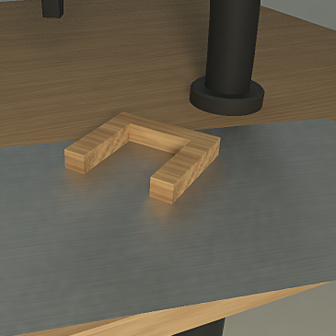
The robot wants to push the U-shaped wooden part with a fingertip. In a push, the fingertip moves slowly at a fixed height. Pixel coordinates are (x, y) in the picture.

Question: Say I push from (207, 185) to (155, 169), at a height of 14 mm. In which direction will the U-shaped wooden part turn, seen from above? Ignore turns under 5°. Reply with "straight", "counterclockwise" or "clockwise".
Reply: clockwise
